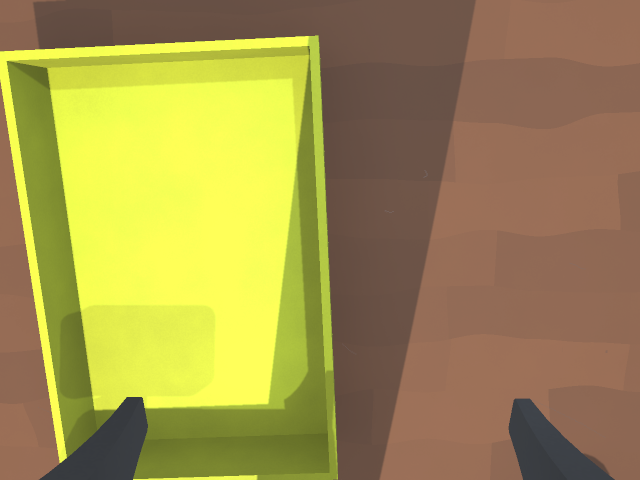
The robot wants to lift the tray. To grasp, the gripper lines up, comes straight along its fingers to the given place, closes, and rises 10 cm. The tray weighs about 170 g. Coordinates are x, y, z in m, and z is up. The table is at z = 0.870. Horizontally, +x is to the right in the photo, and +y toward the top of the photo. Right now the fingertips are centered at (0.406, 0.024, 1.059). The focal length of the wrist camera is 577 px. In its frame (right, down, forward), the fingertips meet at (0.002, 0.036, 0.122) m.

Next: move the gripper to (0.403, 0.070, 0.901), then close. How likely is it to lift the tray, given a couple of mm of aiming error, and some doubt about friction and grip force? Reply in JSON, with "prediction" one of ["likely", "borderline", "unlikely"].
{"prediction": "likely"}

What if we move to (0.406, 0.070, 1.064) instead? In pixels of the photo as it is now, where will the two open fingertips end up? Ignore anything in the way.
(120, 197) and (537, 197)

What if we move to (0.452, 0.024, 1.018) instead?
(352, 340) and (631, 341)

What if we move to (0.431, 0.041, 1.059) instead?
(260, 337) and (639, 338)

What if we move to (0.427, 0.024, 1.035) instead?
(254, 365) and (563, 366)
